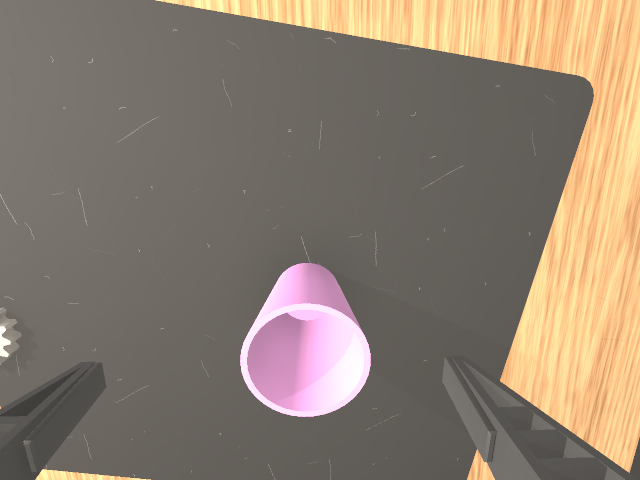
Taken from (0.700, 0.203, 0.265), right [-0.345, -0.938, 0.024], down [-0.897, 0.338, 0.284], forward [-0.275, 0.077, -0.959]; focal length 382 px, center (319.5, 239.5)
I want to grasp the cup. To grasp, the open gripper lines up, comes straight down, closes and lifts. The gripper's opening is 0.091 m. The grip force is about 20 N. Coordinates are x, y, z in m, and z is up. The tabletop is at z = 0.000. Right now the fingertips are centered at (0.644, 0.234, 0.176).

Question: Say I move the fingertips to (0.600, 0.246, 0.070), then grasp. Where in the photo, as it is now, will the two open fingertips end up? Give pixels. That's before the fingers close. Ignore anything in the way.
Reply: (221, 328) and (381, 325)

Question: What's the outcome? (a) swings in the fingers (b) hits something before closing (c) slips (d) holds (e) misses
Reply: d

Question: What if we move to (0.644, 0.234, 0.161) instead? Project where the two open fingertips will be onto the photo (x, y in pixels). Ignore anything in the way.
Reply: (129, 345) and (427, 340)

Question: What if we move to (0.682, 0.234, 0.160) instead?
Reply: (65, 230) and (390, 227)

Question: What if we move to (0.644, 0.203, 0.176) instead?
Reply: (212, 338) and (555, 332)

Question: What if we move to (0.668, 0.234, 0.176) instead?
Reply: (58, 298) and (419, 294)

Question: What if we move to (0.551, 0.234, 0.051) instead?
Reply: (276, 370) and (416, 367)

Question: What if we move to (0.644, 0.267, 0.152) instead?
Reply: (52, 361) and (326, 357)
